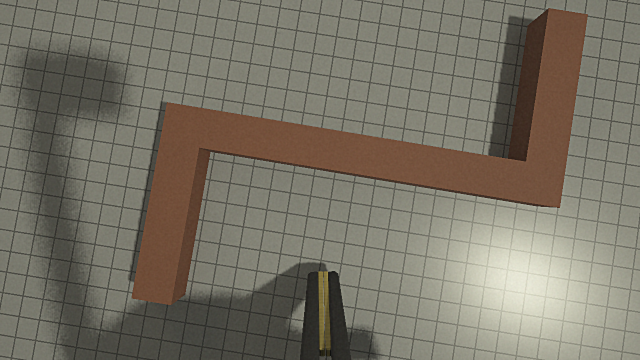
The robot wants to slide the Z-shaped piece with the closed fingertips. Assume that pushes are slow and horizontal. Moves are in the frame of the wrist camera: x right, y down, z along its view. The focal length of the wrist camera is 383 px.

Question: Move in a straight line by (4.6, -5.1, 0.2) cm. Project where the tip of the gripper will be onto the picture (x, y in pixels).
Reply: (438, 145)

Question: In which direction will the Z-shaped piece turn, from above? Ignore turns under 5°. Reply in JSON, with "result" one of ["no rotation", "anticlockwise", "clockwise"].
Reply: {"result": "anticlockwise"}
